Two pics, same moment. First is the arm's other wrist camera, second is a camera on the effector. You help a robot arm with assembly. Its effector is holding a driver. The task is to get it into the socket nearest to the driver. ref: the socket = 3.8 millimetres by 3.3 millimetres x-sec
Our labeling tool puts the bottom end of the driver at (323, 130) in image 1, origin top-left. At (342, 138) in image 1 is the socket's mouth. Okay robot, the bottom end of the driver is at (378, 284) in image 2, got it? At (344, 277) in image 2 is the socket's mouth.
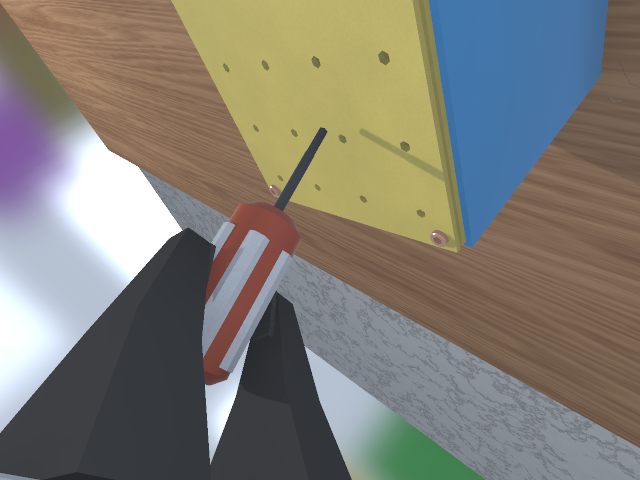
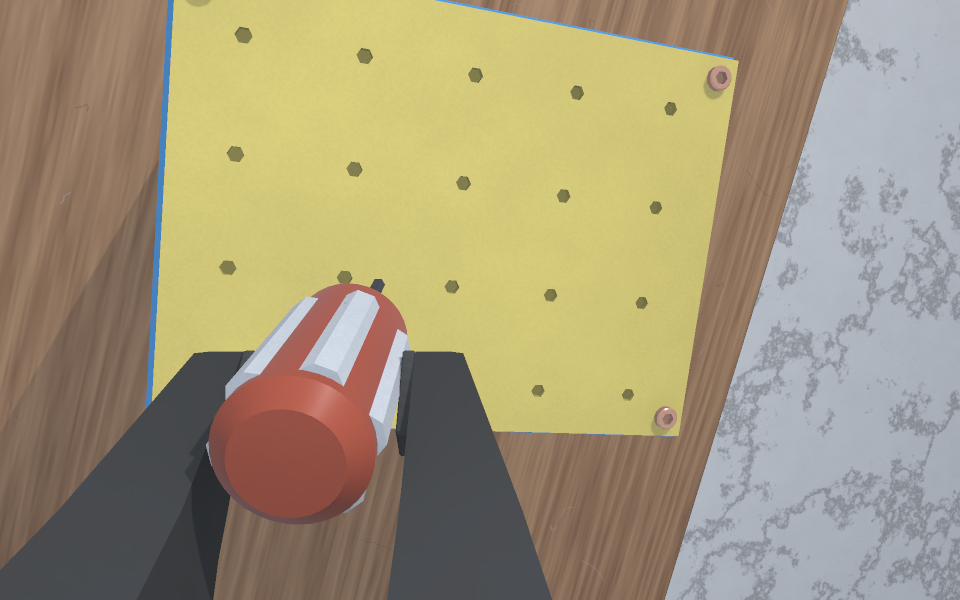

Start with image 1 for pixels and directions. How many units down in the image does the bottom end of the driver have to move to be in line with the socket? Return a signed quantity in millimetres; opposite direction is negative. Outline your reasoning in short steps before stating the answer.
Tip at (323, 130), socket at (342, 138)
Gap along the axis ≈ 6.5 mm
Pushed straight in, it lands at (336, 119)
Its miss has a component of 18.8 px up in the image
Scale that way ≈ 3.03 px/mm
Offset = 18.8 / 3.03 = 6.2 mm
Answer: 6.2

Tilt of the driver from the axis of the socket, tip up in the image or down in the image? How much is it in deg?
up, 17°

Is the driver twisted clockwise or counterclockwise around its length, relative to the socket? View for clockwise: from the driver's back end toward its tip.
counterclockwise

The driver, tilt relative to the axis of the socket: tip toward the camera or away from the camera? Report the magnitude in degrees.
away, 1°

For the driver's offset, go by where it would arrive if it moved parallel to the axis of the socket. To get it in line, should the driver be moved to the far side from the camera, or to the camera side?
To the far side from the camera, 3.8 mm.

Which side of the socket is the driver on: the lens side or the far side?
the lens side
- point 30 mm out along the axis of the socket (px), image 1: (282, 191)
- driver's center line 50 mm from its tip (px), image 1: (247, 262)
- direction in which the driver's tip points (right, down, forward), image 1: [0.43, -0.83, 0.35]
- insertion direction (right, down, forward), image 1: [0.65, -0.65, 0.40]
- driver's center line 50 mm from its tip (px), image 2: (337, 364)
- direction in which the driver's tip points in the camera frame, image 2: [0.00, -0.29, 0.96]
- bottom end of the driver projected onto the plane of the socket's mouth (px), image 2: (375, 280)
